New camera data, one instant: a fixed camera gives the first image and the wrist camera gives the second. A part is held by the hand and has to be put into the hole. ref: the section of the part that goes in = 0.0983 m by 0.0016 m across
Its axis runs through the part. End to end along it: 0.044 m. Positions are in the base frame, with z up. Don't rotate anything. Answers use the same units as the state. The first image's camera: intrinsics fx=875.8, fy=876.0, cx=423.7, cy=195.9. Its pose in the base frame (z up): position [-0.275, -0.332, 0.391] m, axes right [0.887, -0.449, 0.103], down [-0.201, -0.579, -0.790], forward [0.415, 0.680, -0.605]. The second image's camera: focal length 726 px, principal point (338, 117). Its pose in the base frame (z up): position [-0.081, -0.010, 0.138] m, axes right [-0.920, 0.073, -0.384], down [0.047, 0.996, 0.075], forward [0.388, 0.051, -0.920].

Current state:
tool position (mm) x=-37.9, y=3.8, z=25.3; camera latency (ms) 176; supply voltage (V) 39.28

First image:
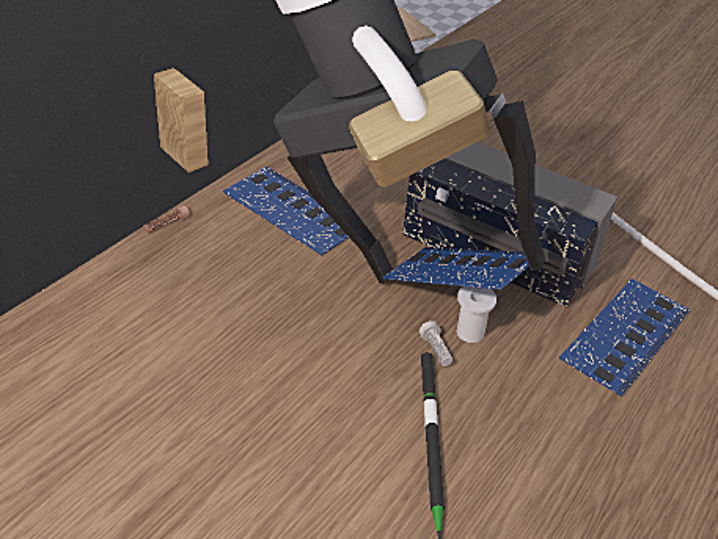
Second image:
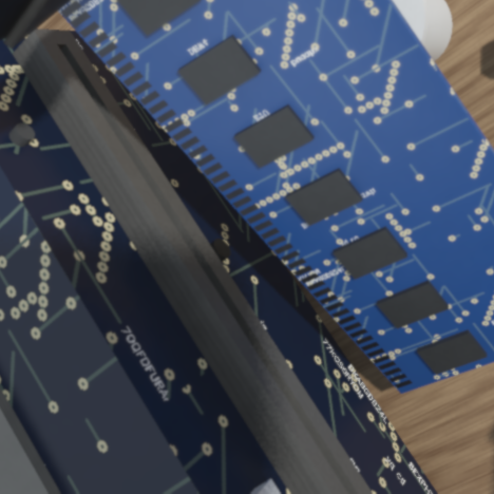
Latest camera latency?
176 ms
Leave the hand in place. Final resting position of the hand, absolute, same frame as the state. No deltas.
x=-37.9, y=3.8, z=25.3
